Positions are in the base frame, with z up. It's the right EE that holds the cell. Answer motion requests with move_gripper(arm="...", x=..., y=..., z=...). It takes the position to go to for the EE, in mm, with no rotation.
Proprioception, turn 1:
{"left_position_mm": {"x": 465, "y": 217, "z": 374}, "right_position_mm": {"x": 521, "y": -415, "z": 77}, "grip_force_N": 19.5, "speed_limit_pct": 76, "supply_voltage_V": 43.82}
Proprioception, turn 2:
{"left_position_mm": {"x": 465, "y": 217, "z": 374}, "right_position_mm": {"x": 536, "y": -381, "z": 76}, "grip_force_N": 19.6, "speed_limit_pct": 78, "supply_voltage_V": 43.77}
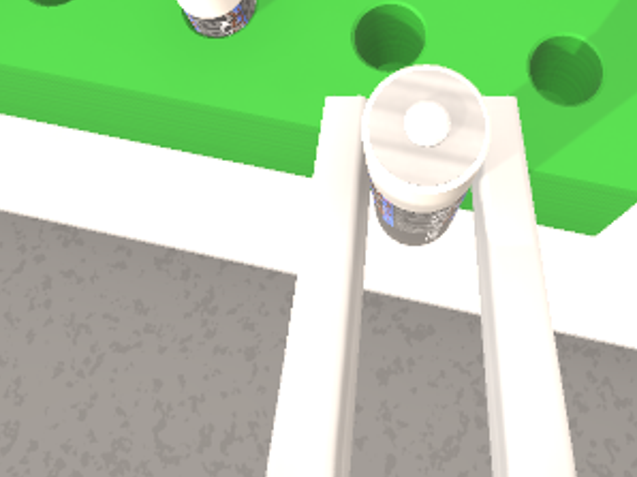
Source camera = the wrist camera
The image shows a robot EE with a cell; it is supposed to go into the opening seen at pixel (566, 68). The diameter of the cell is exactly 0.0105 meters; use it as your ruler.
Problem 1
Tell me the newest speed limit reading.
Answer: 78%
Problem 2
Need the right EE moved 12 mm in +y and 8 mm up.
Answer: move_gripper(arm="right", x=536, y=-369, z=84)
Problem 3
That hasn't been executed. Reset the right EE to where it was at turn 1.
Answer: move_gripper(arm="right", x=521, y=-415, z=77)
